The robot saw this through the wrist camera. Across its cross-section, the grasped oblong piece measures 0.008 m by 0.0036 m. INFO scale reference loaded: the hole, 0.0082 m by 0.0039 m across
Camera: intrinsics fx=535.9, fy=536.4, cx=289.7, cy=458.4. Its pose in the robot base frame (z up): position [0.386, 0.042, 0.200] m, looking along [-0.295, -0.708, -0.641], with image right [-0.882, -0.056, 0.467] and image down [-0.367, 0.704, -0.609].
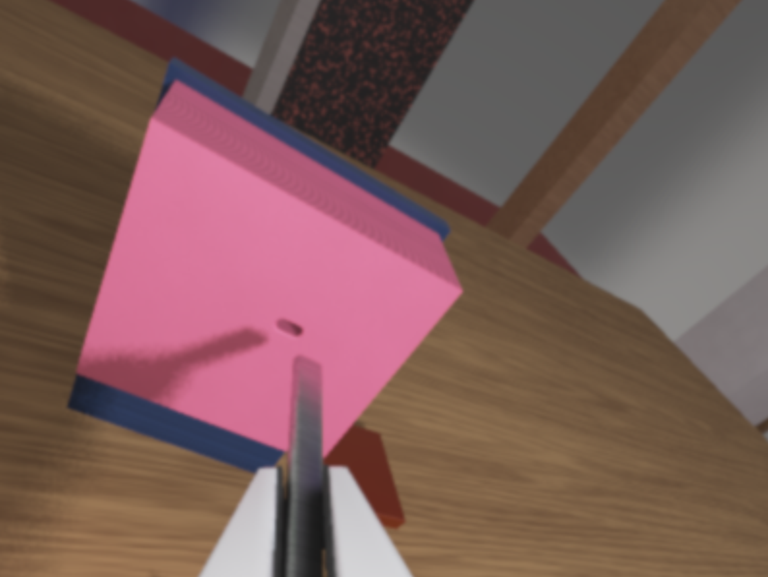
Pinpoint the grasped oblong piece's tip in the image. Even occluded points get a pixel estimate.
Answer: (307, 364)
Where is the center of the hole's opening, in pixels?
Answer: (288, 328)
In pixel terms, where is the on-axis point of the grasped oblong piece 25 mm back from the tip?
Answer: (306, 433)
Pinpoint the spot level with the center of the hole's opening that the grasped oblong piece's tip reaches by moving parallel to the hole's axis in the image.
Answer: (306, 317)
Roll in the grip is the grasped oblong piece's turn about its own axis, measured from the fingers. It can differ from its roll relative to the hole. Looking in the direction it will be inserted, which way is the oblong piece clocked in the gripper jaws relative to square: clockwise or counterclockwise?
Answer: Clockwise
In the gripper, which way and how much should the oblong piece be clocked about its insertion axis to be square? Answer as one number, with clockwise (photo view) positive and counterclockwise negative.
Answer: -29.3°
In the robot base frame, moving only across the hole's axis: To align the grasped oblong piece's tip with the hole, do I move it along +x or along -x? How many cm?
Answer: 0.26 cm +x
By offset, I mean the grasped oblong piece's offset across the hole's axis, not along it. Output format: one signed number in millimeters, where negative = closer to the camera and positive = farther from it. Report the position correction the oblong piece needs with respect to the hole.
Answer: 3.6
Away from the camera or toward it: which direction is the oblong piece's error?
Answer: Toward the camera.
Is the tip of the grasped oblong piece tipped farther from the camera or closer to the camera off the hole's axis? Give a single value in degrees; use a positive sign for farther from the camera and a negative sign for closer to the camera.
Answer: 0.4
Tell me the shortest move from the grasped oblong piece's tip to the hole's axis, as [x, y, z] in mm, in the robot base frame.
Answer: [2.6, 0.1, -5.5]
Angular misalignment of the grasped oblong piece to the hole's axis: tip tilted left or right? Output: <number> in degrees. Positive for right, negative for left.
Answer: 1.8
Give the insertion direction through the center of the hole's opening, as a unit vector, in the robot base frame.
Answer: [0.06, -1.00, 0.00]
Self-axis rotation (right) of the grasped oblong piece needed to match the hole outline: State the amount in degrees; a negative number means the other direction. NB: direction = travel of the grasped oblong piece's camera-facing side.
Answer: 0.1
